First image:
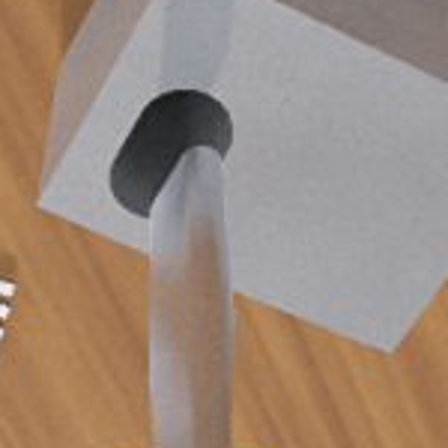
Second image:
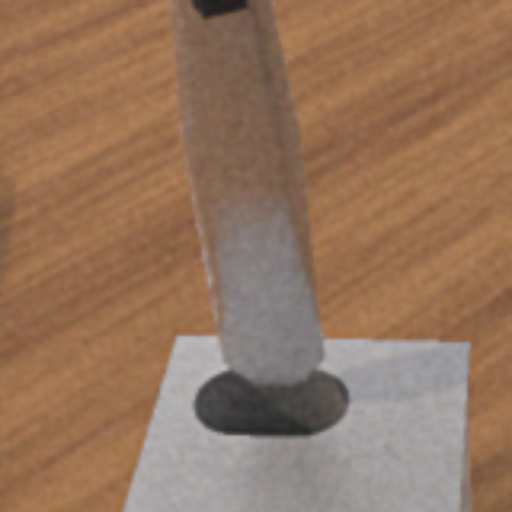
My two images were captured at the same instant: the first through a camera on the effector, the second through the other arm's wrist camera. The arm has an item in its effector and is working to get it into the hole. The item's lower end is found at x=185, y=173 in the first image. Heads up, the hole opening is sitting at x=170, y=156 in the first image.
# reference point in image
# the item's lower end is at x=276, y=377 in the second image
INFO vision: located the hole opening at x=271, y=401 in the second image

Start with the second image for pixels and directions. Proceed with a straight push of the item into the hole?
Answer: Yes. It's lined up and straight, so guide it straight in.
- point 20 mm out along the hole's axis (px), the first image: x=171, y=233
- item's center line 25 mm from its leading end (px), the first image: x=188, y=278
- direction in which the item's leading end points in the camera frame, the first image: [0.00, -0.32, 0.95]
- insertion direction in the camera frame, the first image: [0.00, -0.32, 0.95]
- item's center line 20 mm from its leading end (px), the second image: x=259, y=260
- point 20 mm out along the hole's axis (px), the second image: x=254, y=290
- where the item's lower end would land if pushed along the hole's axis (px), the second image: x=281, y=408
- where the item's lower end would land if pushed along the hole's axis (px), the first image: x=184, y=151
